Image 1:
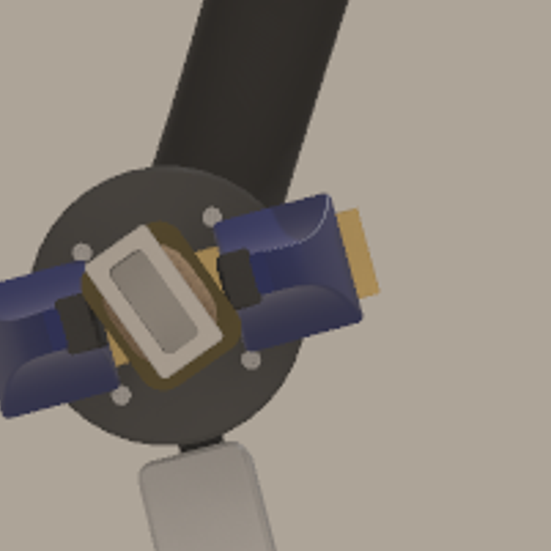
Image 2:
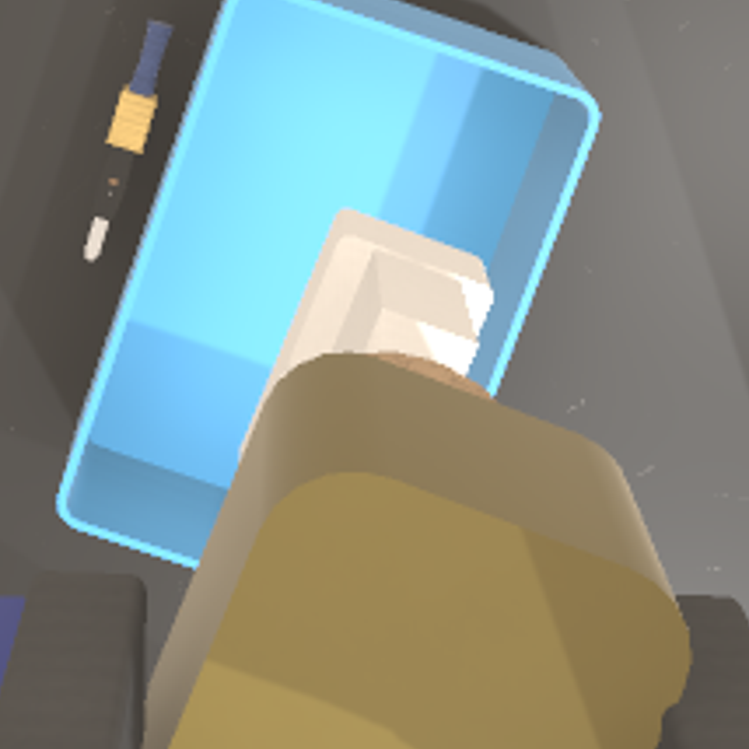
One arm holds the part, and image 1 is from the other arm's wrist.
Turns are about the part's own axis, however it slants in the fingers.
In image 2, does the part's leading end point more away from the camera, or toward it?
away
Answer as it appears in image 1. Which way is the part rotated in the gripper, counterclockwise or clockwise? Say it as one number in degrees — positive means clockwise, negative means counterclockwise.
-20
